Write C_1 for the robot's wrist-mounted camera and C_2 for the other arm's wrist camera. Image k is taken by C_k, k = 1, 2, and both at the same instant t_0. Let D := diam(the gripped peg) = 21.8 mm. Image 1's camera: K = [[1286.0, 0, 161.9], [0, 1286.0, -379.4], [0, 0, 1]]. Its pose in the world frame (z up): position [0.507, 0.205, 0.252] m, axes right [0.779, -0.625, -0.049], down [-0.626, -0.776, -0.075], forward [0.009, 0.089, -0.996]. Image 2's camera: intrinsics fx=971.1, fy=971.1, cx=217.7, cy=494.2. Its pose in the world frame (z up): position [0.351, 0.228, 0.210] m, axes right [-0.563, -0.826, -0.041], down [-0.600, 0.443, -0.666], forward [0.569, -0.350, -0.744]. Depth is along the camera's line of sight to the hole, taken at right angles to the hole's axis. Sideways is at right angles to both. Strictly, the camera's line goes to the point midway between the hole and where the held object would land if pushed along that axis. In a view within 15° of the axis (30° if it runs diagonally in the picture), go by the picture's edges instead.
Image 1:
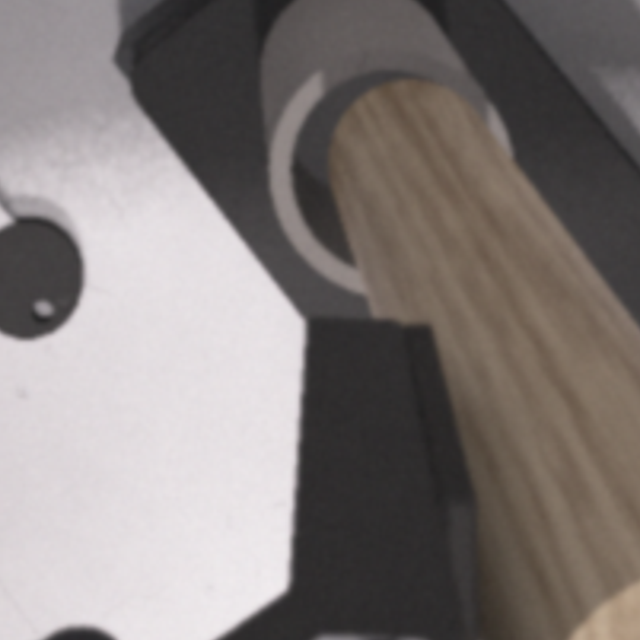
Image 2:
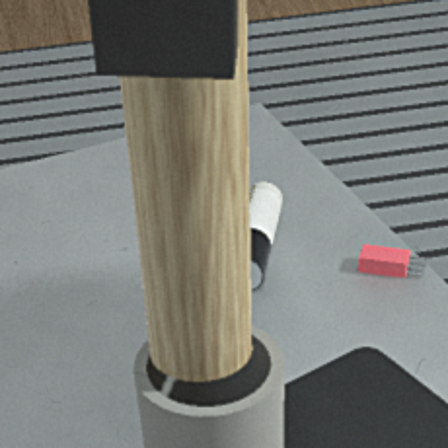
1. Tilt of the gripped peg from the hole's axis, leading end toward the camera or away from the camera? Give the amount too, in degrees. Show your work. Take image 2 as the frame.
Leading end at (200, 348)
50 mm back along its center line: (186, 120)
If it were straight, that would be at (185, 125)
The difference has a component of 5.0 px away from the camera
At about 2.79 px/mm, that's 5.0 / 2.79 = 1.8 mm
Its tail end leans asin(1.8 / 50) = 2° that way, so its leading end points toward the camera
=> Toward, 2°

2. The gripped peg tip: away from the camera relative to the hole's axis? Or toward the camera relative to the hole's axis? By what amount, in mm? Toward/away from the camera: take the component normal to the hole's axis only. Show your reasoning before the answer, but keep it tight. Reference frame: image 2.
Image 2: leading end at (200, 348), hole at (208, 364)
Image 1: leading end at (412, 164), hole at (391, 172)
Let g be the gap along the axis, d the offset away from image 2's camera, and s the offset to the right in image 2
s ≈ -1.5 mm
In image 2 it looks 3.4 mm out along the axis: 0.76 g + 0.65 d = 3.4
In image 1 it looks 2.9 mm across the axis (right is positive): 0.98 d - 0.21 s = 2.9
Solving: g = 2.2 mm, d = 2.6 mm
=> Away, 2.6 mm

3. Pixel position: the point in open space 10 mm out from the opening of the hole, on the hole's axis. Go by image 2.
(206, 326)

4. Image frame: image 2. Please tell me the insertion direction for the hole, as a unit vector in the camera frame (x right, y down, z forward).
[0.04, 0.67, 0.74]

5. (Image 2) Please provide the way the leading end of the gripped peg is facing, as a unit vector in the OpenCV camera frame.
[0.04, 0.69, 0.72]

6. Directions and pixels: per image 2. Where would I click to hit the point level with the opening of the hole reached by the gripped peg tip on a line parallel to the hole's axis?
(201, 356)

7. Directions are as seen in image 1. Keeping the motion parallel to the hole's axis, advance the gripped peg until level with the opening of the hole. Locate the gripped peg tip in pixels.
(409, 159)

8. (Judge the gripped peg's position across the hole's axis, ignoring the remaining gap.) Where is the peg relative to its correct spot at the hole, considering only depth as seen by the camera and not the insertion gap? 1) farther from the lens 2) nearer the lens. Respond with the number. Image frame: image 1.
2
